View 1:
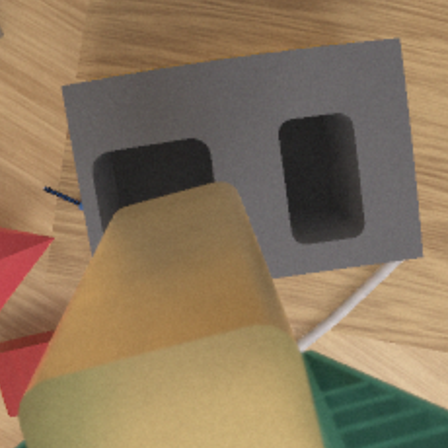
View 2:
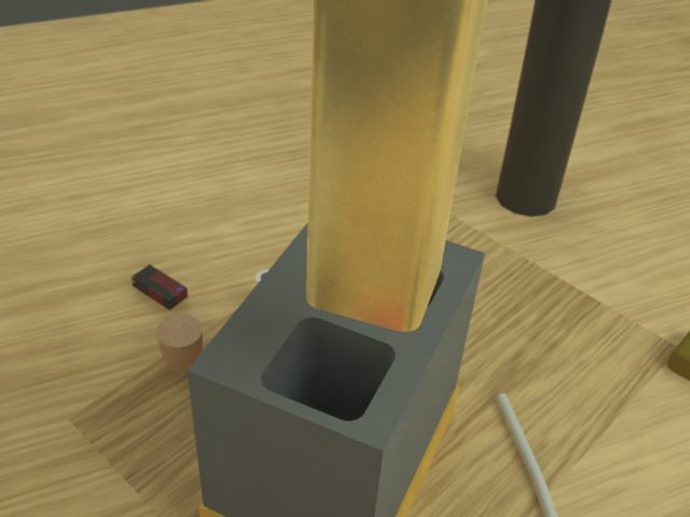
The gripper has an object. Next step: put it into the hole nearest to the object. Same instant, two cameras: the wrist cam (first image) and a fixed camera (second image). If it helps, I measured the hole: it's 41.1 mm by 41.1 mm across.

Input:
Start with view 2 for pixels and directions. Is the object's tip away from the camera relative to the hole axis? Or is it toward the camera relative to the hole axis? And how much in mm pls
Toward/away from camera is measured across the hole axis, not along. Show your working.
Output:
Leading end at (375, 281), hole at (329, 366)
Gap along the axis ≈ 41.2 mm
Pushed straight in, it lands at (366, 361)
Its miss has a component of 7.9 px away from the camera
Scale that way ≈ 2.02 px/mm
Offset = 7.9 / 2.02 = 3.9 mm
Answer: 3.9 mm away

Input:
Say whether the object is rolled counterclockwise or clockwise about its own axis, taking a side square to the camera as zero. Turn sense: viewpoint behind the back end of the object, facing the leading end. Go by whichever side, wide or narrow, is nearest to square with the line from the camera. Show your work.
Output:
Across its leading end, its midline runs from (321, 267) to (430, 296)
Square to the camera, that would run from (318, 275) to (432, 287)
So it's rolled about 13° clockwise
Answer: clockwise

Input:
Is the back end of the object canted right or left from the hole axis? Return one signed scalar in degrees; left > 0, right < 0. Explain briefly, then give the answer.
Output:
Leading end at (375, 281)
50 mm back along its center line: (387, 160)
If it were straight, that would be at (387, 160)
The difference has a component of 0.0 px left
At about 3.31 px/mm, that's 0.0 / 3.31 = 0.0 mm
Its back end leans asin(0.0 / 50) = 0° that way
Answer: 0

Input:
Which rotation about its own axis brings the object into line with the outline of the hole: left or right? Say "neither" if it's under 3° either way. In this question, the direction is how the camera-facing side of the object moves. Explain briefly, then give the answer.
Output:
Across its leading end, its midline runs from (321, 267) to (430, 296)
Matched to the hole, that would run from (323, 263) to (429, 300)
So it's rolled about 6° right
Answer: left
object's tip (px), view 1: (187, 257)
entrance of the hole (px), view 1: (157, 203)
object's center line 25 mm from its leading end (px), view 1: (187, 276)
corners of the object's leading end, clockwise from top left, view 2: (339, 233), (444, 260), (416, 335), (300, 304)
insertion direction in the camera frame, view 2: [-0.05, 0.75, 0.66]
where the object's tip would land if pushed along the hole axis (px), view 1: (187, 231)

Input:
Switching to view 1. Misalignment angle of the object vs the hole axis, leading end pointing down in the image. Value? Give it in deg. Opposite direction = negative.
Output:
0
